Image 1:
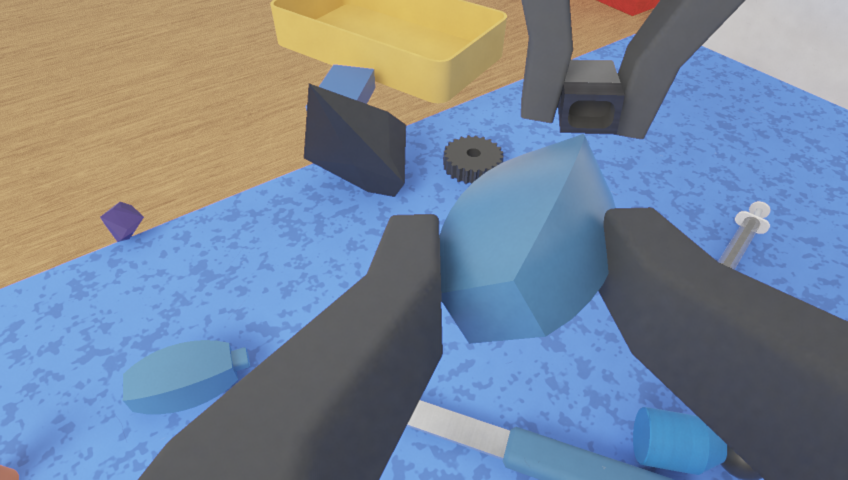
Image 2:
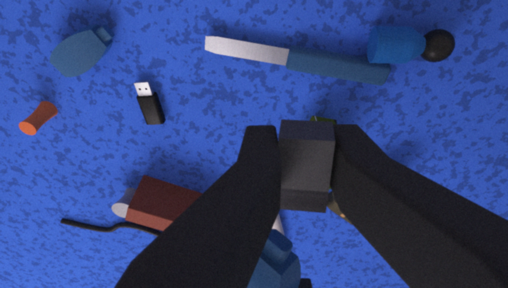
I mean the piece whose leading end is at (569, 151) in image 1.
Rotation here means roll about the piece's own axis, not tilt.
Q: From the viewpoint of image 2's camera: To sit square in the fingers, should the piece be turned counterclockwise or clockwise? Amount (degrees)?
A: counterclockwise, 31 degrees

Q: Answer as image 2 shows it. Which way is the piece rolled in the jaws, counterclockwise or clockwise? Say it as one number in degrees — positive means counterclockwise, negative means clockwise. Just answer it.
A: -31

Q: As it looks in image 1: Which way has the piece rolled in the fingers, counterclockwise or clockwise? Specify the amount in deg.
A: counterclockwise, 31 degrees
